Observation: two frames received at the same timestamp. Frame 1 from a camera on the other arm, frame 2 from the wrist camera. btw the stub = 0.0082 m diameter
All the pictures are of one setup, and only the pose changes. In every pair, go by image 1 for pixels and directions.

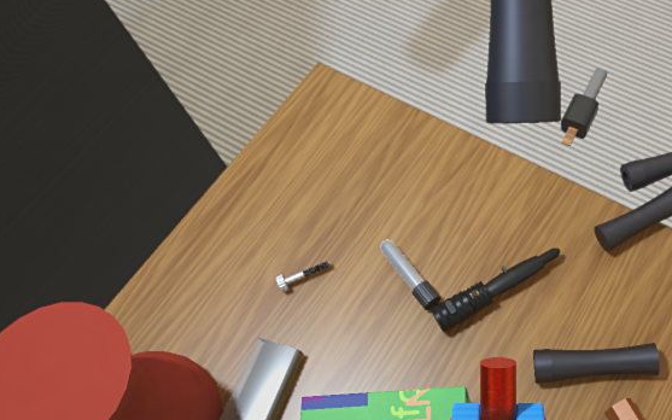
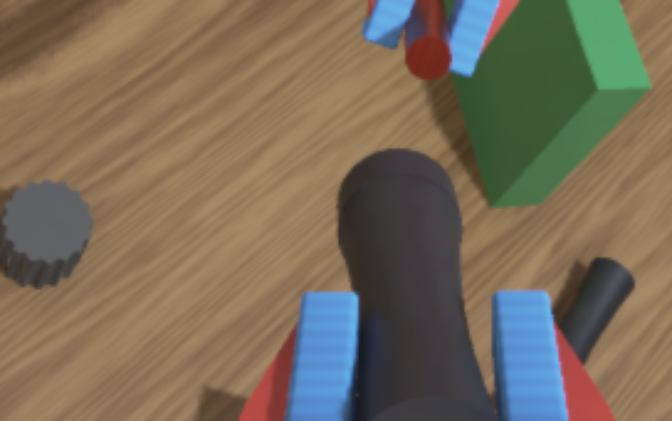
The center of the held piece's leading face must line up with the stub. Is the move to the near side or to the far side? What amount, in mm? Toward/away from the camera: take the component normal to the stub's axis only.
2.4 mm to the near side

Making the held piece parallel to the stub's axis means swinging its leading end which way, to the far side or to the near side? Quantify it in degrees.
3 deg to the near side
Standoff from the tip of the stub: 54.0 mm

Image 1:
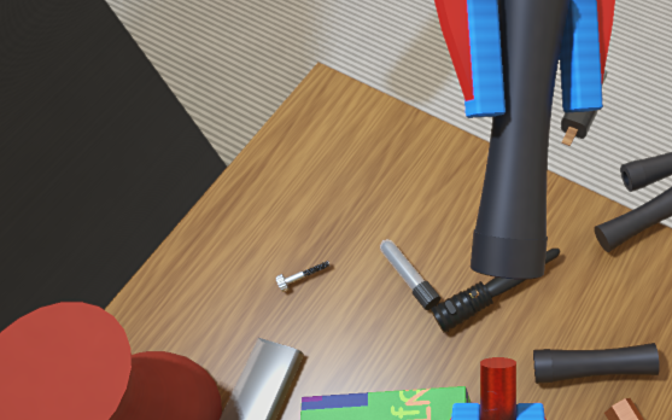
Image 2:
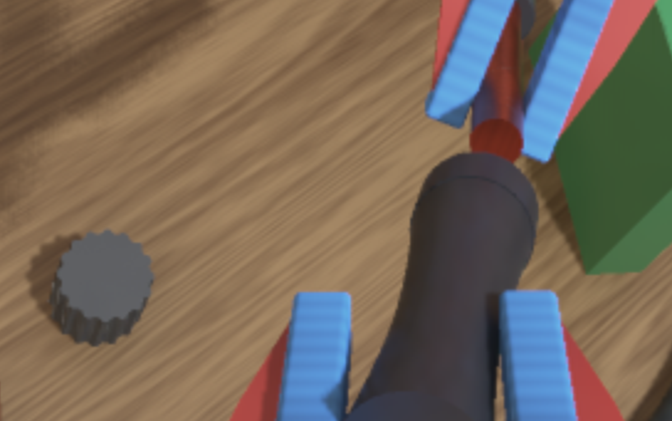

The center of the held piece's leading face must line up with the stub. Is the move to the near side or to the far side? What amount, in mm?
1.2 mm to the near side

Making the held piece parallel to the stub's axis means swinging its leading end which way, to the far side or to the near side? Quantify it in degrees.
1 deg to the near side
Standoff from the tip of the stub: 20.6 mm

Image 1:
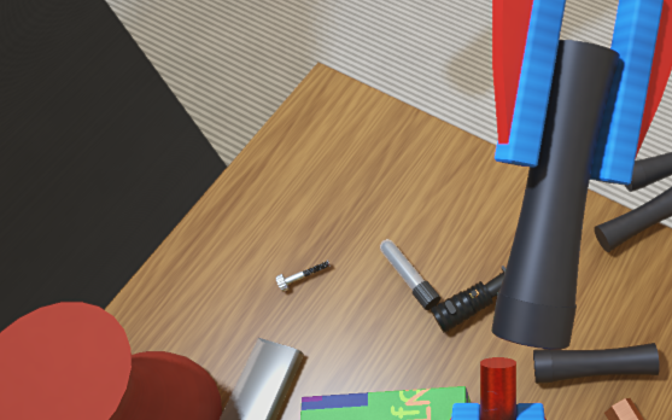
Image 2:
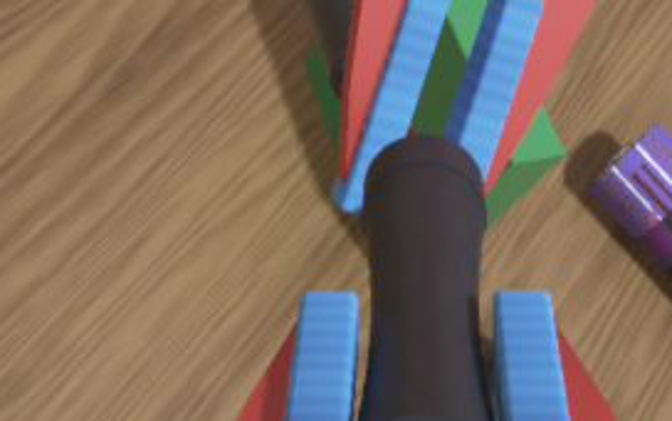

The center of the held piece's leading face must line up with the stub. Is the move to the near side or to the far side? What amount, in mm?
10.6 mm to the far side

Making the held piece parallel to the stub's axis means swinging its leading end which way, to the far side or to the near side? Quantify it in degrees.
4 deg to the far side
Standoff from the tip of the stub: 8.5 mm

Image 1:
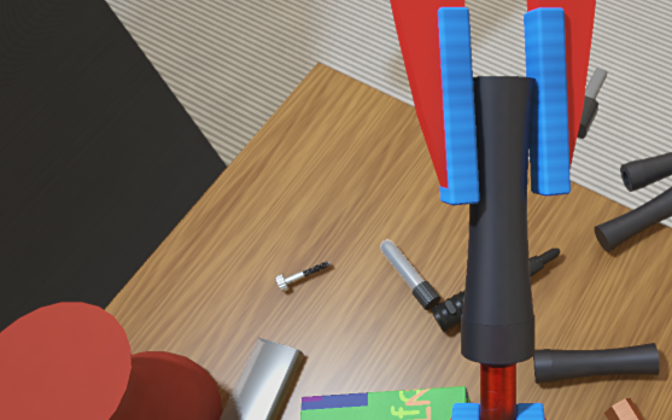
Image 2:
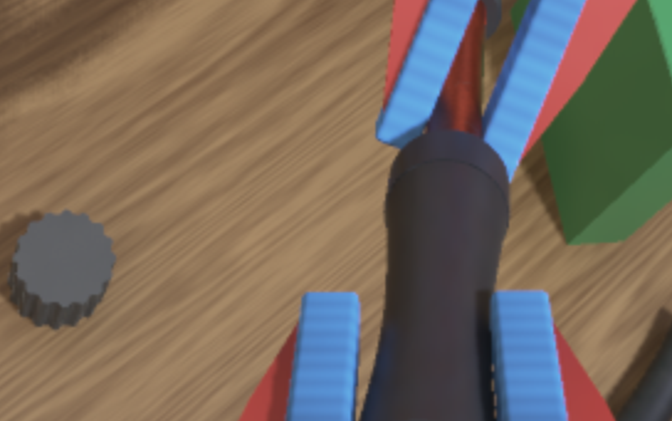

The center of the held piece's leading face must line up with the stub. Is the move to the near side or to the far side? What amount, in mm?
0.0 mm

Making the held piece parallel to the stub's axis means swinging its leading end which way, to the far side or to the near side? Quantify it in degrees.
0 deg
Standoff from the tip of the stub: 2.1 mm
